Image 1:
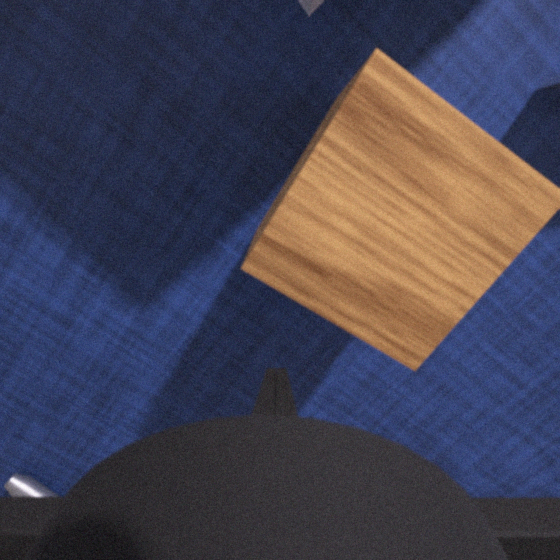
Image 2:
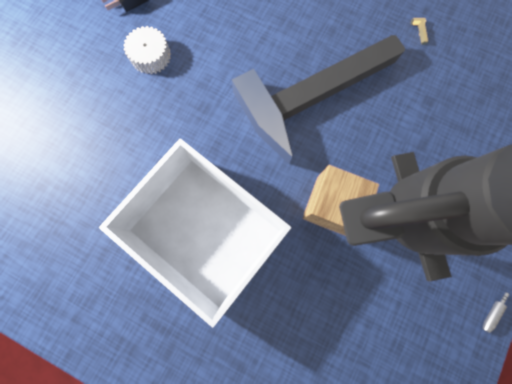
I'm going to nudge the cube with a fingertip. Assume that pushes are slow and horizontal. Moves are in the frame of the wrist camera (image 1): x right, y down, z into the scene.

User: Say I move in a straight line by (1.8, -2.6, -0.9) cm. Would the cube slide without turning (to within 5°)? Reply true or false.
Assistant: true

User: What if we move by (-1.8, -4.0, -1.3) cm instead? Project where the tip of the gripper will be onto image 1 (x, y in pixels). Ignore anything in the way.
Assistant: (207, 232)

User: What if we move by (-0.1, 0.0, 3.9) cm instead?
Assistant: (276, 346)

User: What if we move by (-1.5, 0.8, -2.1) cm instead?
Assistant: (210, 430)

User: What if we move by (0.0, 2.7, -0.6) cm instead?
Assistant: (276, 475)

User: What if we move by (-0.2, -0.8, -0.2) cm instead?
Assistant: (269, 347)

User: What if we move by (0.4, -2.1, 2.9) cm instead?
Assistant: (288, 298)
